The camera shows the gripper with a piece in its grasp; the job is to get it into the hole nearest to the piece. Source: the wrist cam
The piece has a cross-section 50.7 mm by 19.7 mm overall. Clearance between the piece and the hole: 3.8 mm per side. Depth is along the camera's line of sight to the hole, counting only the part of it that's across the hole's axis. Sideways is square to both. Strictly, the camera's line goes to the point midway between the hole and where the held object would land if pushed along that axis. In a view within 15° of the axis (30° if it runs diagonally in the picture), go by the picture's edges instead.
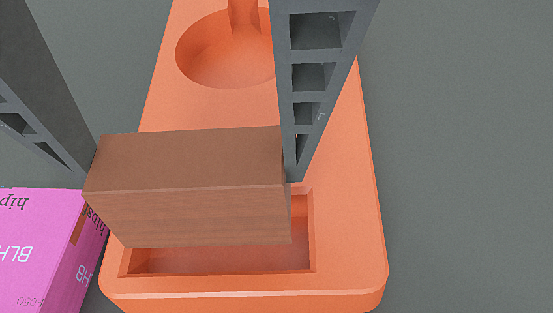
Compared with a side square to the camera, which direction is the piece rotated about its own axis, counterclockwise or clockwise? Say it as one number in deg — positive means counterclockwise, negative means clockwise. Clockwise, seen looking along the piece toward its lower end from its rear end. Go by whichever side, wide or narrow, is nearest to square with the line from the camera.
-26
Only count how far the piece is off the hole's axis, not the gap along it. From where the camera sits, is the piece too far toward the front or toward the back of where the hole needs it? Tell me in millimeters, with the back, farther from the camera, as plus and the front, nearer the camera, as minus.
+0.6 mm
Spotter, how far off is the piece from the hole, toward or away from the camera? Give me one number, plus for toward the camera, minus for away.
-0.6 mm
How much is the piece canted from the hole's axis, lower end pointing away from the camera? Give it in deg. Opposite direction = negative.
0
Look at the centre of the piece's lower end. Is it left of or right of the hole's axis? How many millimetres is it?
1.0 mm left
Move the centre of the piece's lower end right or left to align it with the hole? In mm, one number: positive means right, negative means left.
1.0
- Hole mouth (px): [219, 229]
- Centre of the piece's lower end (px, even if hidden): [211, 218]
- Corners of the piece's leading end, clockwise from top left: [140, 195], [289, 190], [290, 243], [128, 247]
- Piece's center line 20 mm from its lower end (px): [196, 183]
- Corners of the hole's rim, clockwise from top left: [141, 197], [307, 191], [309, 266], [124, 271]
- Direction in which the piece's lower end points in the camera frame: [0.09, 0.60, 0.79]
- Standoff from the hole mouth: 7.6 mm
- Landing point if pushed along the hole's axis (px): [216, 229]
